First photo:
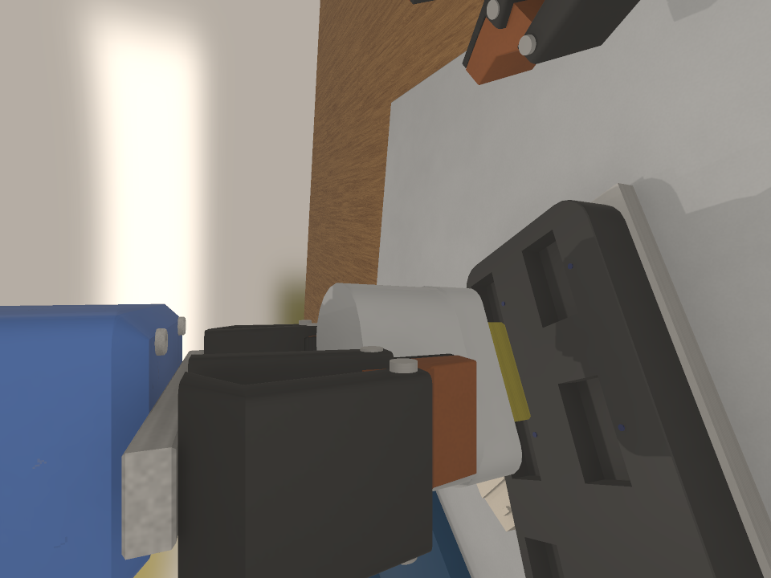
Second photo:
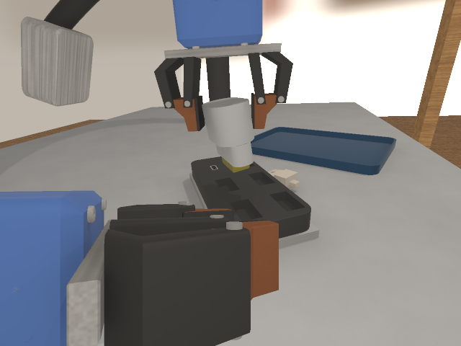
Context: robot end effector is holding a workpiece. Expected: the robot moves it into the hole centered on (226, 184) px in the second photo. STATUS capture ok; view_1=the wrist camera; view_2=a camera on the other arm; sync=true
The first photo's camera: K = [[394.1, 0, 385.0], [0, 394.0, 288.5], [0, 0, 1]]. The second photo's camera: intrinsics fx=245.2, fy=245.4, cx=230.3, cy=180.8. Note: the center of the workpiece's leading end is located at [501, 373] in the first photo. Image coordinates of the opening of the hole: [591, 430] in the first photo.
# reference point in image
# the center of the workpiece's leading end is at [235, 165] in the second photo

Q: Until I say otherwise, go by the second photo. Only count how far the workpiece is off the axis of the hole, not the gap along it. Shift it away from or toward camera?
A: Away
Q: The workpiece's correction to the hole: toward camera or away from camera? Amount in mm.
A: Away from camera, 19 mm.
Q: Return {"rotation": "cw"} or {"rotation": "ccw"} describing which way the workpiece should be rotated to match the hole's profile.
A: {"rotation": "cw"}
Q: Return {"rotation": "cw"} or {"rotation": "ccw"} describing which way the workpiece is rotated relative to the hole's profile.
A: {"rotation": "ccw"}
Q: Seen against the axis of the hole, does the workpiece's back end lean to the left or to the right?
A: left
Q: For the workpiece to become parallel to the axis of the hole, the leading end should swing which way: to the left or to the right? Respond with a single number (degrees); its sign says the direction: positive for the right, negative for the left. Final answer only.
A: -7.3
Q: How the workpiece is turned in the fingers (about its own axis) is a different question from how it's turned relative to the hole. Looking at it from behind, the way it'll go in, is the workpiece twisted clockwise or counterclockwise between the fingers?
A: counterclockwise
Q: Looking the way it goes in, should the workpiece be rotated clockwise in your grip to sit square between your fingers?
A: Yes
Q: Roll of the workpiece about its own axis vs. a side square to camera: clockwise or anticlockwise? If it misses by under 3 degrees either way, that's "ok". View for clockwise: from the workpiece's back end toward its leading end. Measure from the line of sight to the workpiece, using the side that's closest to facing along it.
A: anticlockwise
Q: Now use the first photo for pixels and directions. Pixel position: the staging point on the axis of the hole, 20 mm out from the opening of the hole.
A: [543, 437]
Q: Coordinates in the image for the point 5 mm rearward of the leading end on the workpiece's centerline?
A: [489, 374]
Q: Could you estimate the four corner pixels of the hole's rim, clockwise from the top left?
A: [557, 383], [597, 375], [632, 486], [585, 483]
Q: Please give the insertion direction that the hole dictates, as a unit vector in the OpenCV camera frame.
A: [0.93, 0.02, 0.37]
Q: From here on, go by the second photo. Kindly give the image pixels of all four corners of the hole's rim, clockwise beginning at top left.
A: [214, 180], [230, 177], [240, 189], [222, 192]
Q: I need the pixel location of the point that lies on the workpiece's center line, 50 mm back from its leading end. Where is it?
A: [225, 110]
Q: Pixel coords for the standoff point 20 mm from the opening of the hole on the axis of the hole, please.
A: [225, 166]
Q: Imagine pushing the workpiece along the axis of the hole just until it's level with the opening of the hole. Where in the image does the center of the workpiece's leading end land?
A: [236, 192]
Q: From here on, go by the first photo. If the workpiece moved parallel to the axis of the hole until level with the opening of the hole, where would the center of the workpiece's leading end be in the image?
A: [564, 369]
